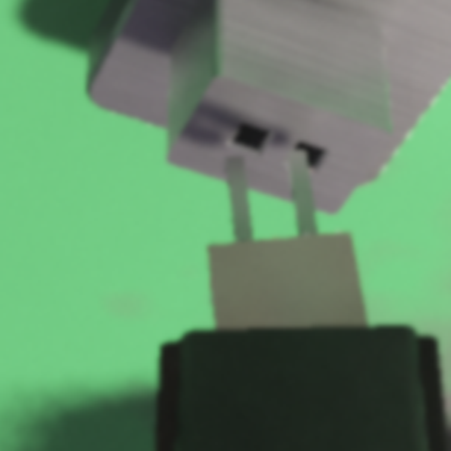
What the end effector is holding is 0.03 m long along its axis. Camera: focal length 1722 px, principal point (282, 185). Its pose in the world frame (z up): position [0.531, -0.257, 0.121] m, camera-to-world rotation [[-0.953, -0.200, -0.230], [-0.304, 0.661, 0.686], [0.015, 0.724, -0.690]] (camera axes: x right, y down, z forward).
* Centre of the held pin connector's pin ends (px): (265, 159)
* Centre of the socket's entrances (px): (278, 148)
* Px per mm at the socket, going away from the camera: 8.5
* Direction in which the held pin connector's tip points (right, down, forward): [-0.11, -0.73, 0.67]
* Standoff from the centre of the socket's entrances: 2 mm
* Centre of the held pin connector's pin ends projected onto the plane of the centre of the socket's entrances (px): (265, 145)
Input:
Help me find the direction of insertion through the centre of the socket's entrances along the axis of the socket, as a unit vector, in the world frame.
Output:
[0.00, 0.00, -1.00]
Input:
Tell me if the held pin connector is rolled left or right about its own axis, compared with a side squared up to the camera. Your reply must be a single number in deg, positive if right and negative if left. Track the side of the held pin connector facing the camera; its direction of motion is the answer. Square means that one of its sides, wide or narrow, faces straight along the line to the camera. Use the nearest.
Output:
+4.1
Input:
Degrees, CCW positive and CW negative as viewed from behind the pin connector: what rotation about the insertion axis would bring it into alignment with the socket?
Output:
-26.5°
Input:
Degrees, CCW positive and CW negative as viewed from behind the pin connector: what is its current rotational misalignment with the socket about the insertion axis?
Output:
26.5°
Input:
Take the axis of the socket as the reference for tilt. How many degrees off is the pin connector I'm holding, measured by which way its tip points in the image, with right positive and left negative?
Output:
-5.4°
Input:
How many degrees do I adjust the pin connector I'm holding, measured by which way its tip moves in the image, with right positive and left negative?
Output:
5.4°
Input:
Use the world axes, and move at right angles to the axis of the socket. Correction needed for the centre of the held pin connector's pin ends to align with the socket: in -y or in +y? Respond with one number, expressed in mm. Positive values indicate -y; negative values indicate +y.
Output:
0
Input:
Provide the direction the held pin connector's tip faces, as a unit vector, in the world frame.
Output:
[0.10, 0.01, -1.00]
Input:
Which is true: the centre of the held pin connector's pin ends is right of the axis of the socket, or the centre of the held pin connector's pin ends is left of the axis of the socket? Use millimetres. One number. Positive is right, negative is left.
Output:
-1
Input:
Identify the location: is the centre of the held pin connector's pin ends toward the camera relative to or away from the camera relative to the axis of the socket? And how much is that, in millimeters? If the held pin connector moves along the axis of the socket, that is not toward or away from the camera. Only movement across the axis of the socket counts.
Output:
0 mm
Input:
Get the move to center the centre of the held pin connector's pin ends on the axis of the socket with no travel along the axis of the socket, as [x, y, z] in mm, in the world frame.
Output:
[-1.2, 0.0, 0.0]
